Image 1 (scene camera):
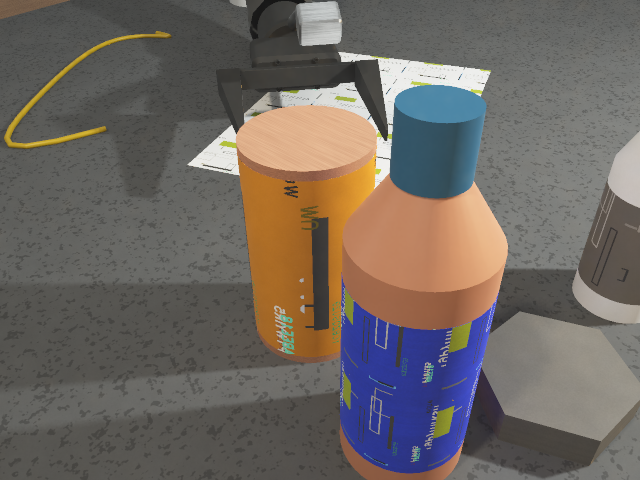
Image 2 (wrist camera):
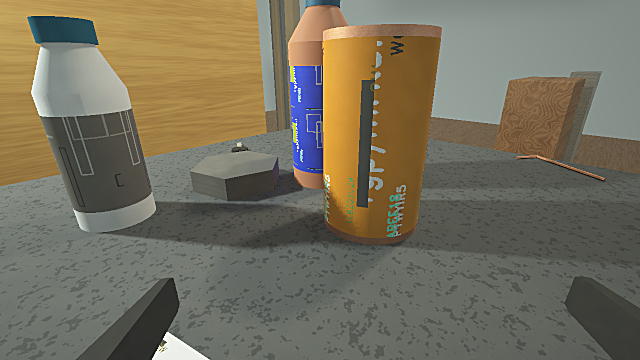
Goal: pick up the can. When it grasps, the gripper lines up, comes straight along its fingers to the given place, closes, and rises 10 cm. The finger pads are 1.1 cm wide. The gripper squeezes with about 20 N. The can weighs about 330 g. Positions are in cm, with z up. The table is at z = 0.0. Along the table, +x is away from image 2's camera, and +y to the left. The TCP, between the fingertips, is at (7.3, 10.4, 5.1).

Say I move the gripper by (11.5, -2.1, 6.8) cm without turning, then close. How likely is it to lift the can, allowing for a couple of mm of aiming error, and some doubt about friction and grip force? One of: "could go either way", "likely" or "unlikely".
could go either way
